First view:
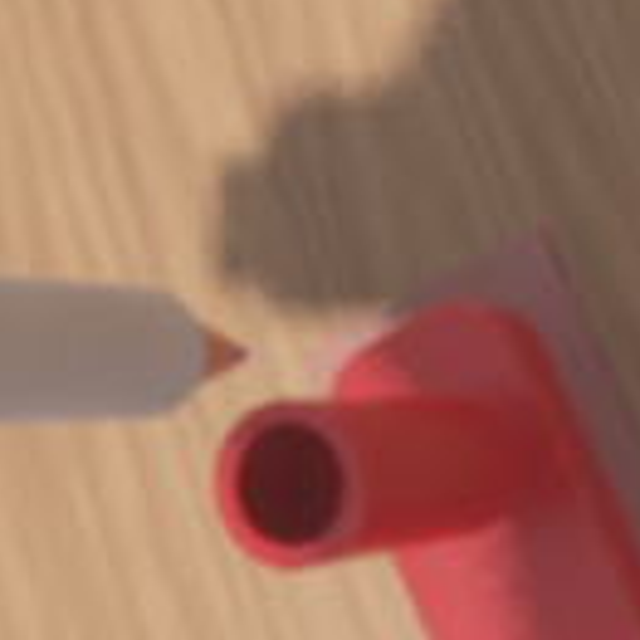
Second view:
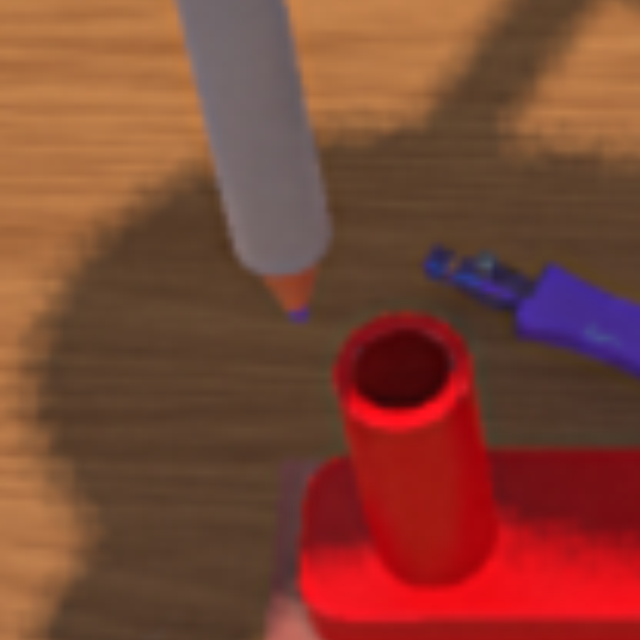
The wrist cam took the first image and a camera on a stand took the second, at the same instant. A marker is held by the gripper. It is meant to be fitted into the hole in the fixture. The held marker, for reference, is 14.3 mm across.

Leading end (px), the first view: (244, 355)
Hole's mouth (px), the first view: (287, 485)
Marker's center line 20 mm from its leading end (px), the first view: (157, 353)
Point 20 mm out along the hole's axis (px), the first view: (202, 494)
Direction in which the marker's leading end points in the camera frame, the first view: [0.33, -0.03, 0.95]
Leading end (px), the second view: (300, 319)
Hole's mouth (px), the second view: (401, 368)
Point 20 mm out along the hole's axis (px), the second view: (387, 297)
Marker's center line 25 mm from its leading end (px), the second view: (279, 225)
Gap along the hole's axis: 6 mm
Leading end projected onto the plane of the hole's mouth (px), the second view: (306, 342)
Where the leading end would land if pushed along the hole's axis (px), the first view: (270, 355)
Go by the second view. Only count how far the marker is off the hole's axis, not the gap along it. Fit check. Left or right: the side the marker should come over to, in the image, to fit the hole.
Right
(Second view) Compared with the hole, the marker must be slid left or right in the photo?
Right
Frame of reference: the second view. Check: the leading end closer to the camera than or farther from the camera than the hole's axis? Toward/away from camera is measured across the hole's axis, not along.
Farther
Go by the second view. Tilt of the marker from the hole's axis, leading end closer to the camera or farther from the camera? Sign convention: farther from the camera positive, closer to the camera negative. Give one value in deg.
-1
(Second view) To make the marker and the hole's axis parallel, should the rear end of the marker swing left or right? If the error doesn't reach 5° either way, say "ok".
ok
